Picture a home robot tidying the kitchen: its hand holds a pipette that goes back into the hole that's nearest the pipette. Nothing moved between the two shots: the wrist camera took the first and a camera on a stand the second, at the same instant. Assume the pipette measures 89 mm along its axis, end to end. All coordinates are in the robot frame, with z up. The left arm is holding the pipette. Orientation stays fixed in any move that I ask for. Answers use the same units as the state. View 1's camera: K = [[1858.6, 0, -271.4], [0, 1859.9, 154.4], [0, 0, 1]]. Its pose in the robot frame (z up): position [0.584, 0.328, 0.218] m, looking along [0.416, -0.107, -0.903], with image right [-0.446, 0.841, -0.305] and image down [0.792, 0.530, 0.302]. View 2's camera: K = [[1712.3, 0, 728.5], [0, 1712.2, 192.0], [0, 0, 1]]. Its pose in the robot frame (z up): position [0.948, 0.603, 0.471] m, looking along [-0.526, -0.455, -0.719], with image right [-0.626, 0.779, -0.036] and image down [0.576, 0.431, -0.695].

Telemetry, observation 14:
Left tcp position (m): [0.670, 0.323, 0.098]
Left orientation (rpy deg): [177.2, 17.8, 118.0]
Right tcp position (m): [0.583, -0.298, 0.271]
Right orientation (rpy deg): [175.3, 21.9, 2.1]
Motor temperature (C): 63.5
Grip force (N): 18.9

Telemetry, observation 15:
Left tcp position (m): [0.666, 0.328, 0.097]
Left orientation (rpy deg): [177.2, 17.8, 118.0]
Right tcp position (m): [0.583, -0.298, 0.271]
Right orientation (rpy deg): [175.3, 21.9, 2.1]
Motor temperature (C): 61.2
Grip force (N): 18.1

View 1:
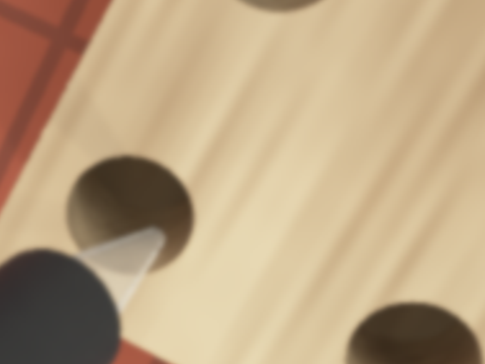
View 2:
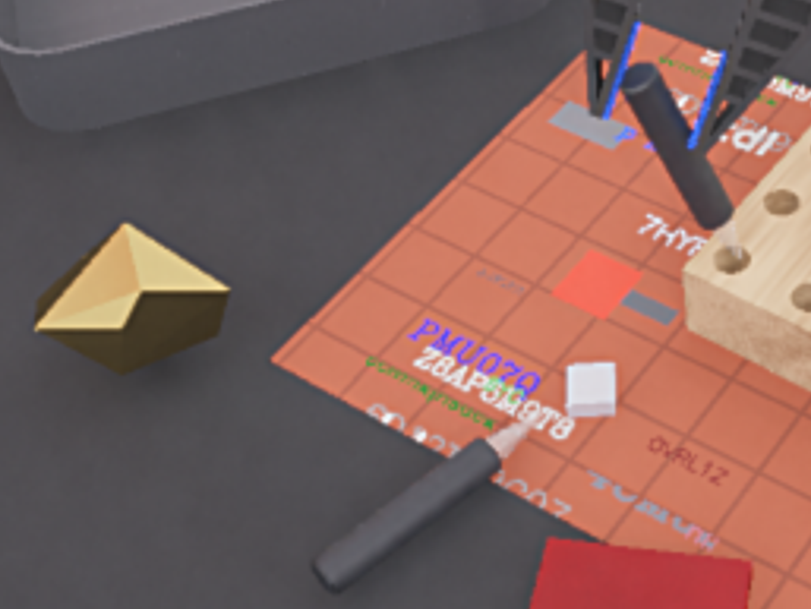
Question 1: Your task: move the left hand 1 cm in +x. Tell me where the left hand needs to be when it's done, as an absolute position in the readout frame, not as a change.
[0.676, 0.328, 0.097]
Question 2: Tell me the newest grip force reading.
18.1 N
